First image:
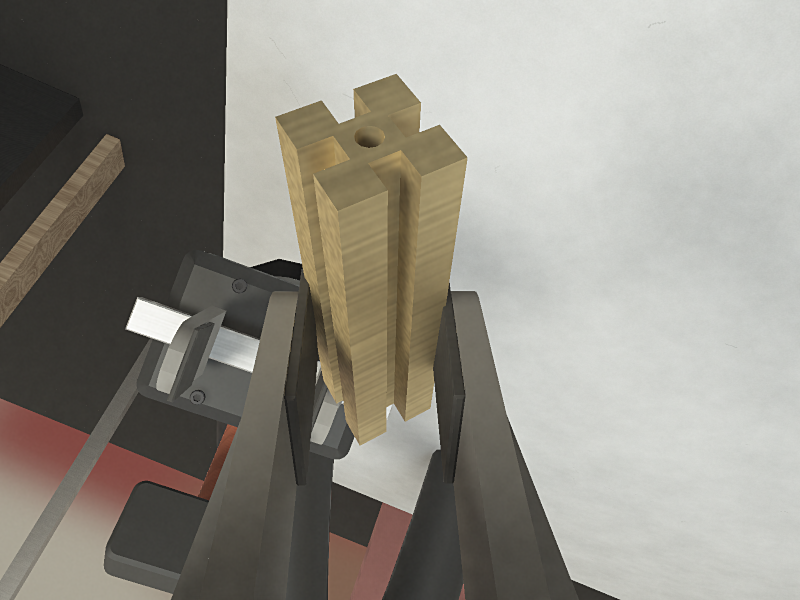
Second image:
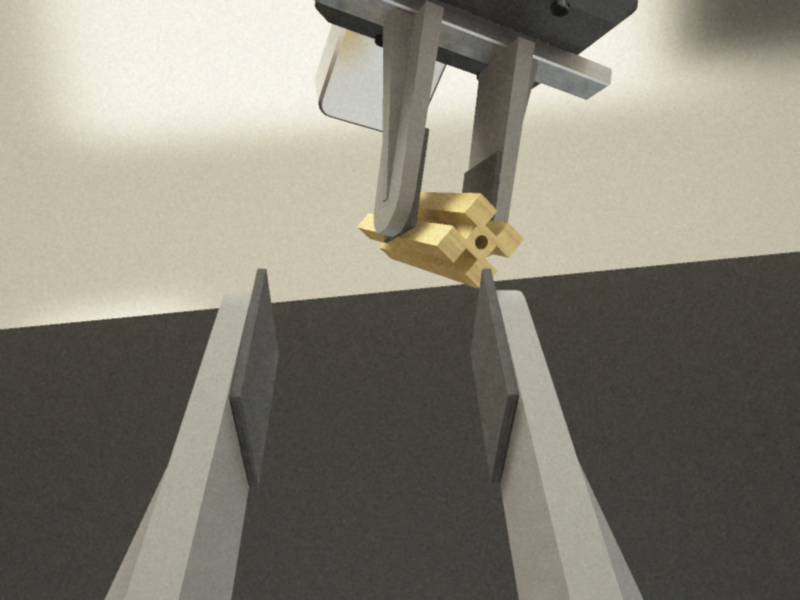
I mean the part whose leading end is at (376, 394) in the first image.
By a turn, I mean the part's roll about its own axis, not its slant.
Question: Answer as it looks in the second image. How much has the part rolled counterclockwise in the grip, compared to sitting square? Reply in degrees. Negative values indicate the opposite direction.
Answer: -28
